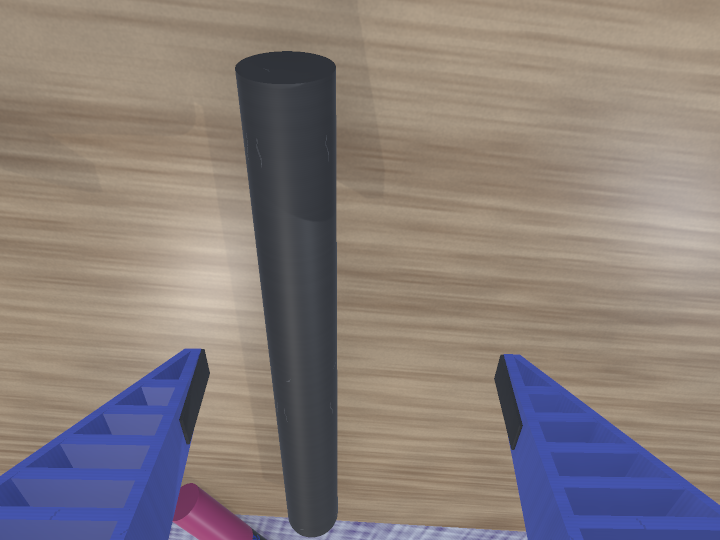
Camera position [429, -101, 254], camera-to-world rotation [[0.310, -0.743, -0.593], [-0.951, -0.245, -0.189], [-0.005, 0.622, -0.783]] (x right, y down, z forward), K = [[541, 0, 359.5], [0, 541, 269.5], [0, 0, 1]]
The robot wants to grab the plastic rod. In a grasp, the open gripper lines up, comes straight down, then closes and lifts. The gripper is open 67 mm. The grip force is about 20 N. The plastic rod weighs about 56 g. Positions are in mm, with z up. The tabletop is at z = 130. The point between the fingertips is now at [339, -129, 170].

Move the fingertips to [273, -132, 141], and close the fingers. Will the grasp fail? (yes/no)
no
